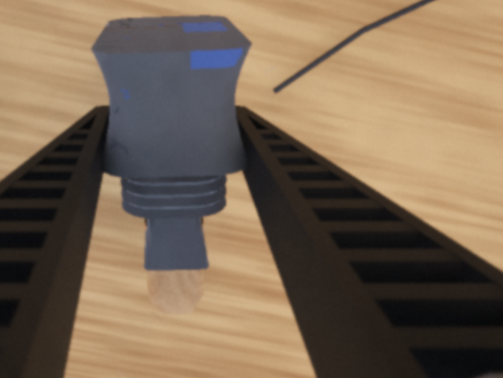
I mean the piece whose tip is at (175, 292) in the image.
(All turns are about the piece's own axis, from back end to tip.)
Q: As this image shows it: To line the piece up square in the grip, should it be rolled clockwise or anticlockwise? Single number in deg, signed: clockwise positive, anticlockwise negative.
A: 0
